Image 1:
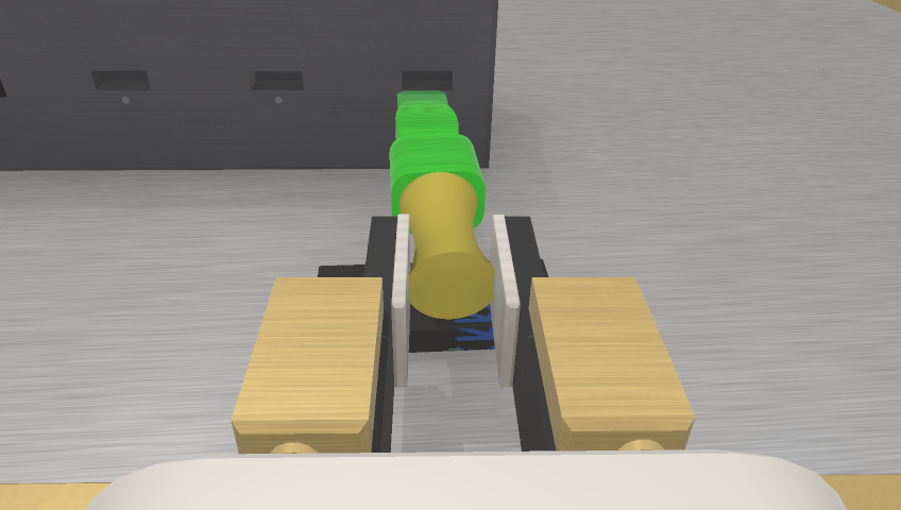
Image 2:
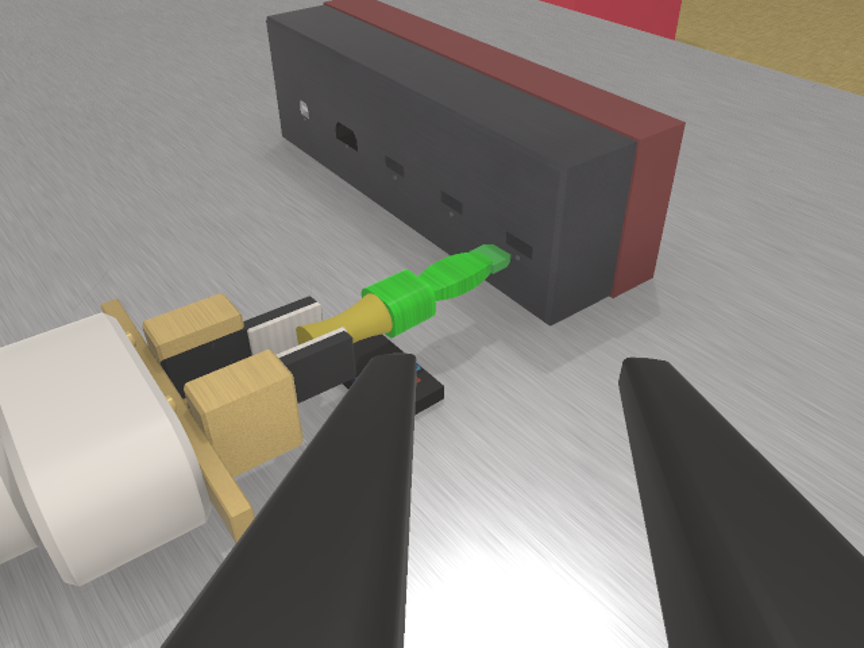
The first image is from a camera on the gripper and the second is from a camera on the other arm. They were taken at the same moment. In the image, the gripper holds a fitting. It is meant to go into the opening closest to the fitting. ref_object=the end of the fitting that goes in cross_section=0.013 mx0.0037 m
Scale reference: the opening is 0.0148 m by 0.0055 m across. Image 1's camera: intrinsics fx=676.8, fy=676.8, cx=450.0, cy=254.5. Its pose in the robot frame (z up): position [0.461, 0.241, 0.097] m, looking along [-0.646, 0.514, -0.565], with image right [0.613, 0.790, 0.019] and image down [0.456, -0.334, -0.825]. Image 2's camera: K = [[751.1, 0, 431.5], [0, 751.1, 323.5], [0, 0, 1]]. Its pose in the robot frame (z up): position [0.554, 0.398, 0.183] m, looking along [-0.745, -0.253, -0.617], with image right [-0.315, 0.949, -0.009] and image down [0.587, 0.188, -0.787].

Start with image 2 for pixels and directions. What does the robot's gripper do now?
Swing the fitting's rear end 2° up in the image, pivoting on its leading end. Move the fitting 0.26 cm closer to the camera. Then slide it straight in.
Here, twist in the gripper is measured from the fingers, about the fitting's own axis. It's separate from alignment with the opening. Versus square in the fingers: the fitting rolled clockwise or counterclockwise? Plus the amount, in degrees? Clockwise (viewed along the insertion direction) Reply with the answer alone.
0°
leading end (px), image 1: (420, 95)
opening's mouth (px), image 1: (427, 80)
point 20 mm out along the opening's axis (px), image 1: (429, 108)
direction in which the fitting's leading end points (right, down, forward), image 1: [-0.10, -0.57, 0.82]
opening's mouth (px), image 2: (519, 245)
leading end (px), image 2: (501, 252)
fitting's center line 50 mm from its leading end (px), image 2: (397, 303)
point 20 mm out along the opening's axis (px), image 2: (478, 262)
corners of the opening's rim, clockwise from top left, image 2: (506, 231), (532, 247), (531, 259), (505, 243)
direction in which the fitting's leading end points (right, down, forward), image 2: [0.77, -0.40, 0.49]
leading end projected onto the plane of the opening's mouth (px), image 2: (515, 246)
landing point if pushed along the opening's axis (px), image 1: (420, 86)
